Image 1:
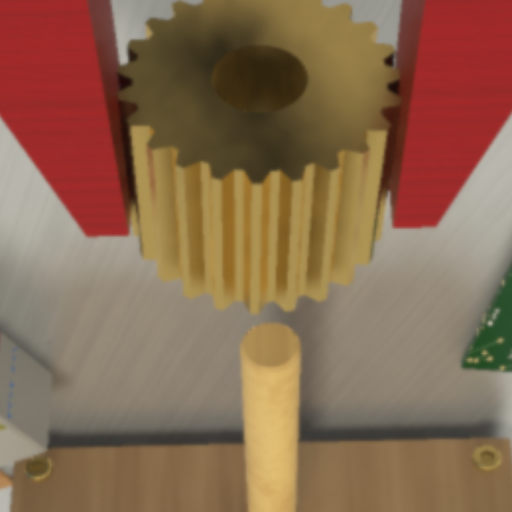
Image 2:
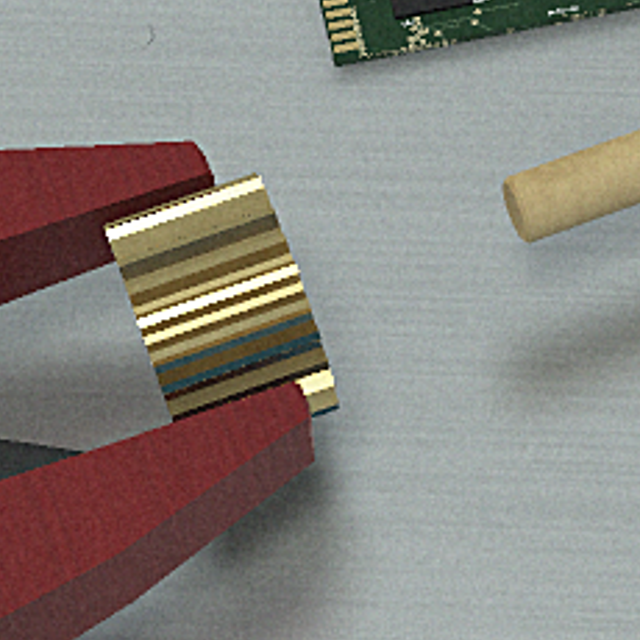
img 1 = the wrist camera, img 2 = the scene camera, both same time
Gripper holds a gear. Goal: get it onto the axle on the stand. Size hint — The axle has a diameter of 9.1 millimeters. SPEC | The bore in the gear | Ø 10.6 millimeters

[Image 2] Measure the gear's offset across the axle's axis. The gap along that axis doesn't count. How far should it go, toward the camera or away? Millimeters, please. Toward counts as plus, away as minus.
-3 mm
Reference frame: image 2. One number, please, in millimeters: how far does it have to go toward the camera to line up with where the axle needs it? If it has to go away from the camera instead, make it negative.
-3 mm
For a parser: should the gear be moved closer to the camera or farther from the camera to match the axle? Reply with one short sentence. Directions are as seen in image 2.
It should be moved farther from the camera.
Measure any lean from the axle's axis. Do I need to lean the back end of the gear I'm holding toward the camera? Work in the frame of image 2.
Yes.
